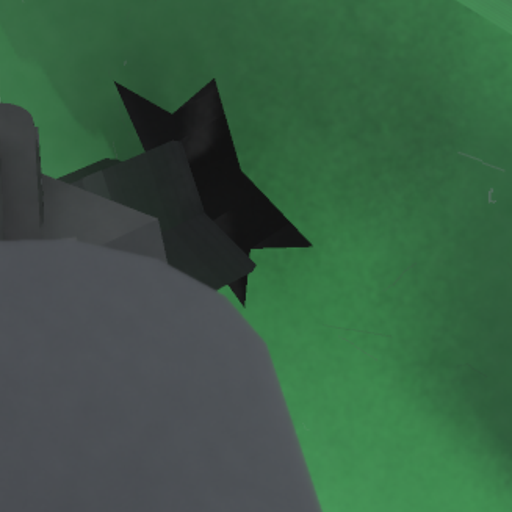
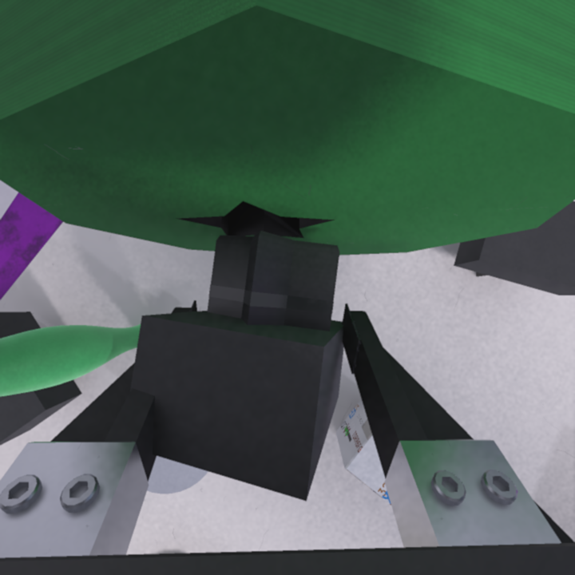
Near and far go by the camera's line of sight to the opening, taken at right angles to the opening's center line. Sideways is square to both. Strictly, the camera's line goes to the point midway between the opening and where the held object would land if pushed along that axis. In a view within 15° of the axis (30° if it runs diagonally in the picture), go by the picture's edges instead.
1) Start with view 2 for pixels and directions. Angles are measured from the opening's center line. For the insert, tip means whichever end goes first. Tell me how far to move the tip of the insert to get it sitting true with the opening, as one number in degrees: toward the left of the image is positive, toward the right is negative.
6°
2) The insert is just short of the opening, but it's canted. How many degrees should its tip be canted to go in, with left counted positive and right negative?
+6°
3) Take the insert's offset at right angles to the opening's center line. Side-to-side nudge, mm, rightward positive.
-6.3 mm
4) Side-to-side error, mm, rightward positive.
6.3 mm
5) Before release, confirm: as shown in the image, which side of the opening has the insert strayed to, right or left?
Right
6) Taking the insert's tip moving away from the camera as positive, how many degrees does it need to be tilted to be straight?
2°
